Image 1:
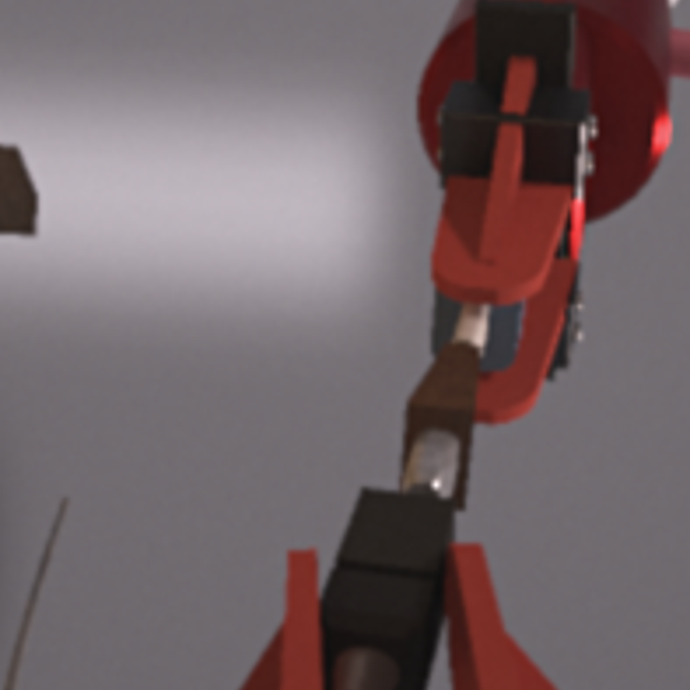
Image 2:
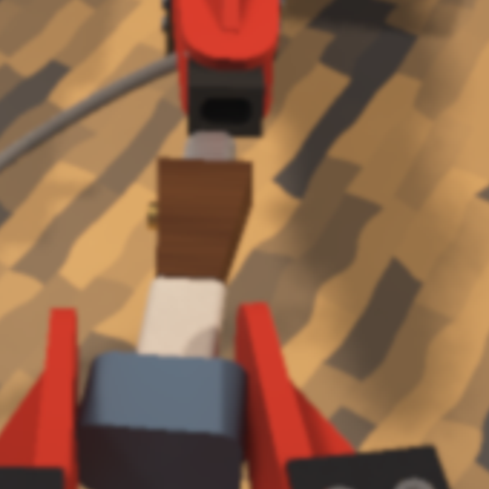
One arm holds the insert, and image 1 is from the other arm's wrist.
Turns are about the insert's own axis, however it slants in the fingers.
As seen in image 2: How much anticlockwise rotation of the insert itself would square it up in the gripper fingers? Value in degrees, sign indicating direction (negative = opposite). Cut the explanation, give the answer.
-2.6

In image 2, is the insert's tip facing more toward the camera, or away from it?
away

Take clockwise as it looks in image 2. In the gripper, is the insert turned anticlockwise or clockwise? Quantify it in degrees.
2.6° anticlockwise

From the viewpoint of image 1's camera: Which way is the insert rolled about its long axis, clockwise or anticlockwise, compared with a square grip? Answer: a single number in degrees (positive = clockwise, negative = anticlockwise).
2.6
